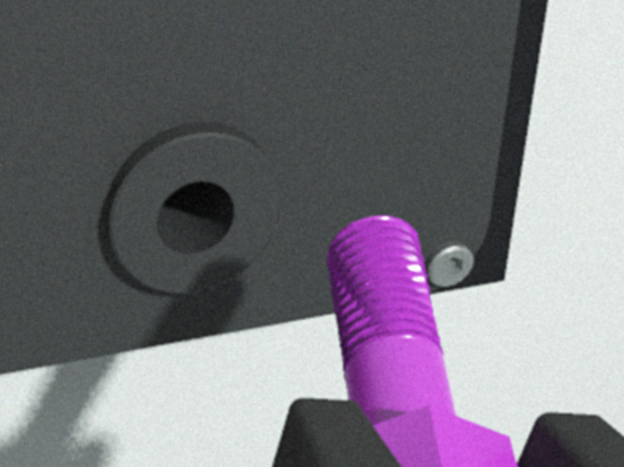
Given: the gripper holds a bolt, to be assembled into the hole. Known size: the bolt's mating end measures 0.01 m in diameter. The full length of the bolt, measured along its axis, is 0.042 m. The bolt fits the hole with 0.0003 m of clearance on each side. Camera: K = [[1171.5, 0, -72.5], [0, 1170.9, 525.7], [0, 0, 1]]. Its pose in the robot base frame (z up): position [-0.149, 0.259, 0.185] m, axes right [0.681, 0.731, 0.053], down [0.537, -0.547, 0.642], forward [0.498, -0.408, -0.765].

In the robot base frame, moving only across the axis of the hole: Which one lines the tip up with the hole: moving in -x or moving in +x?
-x
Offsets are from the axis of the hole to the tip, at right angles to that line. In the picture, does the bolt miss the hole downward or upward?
It misses upward in the picture.
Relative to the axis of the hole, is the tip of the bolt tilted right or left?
right
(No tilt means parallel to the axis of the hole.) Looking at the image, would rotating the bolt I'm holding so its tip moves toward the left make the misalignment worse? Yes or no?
No
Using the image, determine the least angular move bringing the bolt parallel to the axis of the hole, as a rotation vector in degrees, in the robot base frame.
[-16, -3, 0]
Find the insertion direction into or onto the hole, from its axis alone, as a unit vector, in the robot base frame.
[0.00, 0.00, -1.00]
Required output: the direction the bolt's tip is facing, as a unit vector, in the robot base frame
[-0.06, 0.27, -0.96]
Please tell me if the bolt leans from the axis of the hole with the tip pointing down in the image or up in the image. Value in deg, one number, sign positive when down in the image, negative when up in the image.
-13
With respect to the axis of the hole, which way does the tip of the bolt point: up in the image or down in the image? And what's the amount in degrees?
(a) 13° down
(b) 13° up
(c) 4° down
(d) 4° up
b
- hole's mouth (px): [195, 218]
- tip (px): [371, 248]
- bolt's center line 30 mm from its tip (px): [408, 449]
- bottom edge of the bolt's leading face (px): [360, 281]
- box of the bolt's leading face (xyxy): [327, 214, 417, 281]
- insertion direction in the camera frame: [-0.05, -0.64, 0.76]
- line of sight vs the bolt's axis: 41°
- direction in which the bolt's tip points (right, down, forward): [0.11, -0.80, 0.60]
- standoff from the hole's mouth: 28.7 mm
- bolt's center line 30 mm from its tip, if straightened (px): [481, 396]
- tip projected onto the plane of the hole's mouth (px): [296, 148]
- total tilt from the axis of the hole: 16°
